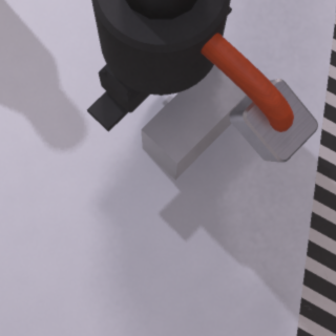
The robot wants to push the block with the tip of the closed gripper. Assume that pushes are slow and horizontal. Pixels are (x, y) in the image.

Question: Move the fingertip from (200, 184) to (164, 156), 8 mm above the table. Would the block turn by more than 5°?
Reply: Yes.
